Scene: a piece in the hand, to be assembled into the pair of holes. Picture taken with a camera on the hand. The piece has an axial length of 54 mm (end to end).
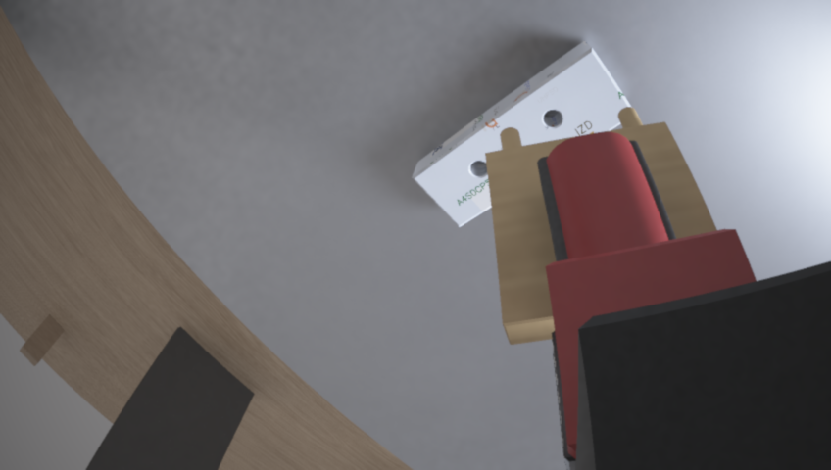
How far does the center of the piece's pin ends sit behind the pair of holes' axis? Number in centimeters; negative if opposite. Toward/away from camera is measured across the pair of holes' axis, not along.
-1.66
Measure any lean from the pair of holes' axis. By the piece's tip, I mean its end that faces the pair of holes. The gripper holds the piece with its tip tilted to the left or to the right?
The tip is tilted to the left.
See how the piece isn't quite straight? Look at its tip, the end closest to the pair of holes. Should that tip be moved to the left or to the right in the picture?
Right
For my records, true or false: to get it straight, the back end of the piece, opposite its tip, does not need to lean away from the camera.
True
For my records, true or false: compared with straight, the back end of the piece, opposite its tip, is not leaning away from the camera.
False
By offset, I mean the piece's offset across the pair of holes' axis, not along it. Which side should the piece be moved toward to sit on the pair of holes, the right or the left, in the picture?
left
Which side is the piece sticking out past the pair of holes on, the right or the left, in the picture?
right
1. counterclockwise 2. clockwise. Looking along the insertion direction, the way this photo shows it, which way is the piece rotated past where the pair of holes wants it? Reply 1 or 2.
2
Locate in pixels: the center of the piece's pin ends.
(568, 122)
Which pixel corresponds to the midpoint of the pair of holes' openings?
(514, 144)
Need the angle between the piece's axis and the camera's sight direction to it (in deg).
42.1 deg
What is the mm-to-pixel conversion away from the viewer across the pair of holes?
2.7
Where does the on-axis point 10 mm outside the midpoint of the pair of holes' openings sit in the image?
(515, 157)
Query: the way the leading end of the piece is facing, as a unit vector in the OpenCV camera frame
[0.02, -0.80, 0.59]
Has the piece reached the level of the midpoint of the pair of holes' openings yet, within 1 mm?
No
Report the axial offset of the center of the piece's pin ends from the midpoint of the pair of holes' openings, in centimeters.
3.04 cm
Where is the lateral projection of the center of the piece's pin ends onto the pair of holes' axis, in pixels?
(516, 188)
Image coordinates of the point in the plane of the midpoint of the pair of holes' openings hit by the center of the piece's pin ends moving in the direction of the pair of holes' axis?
(556, 89)
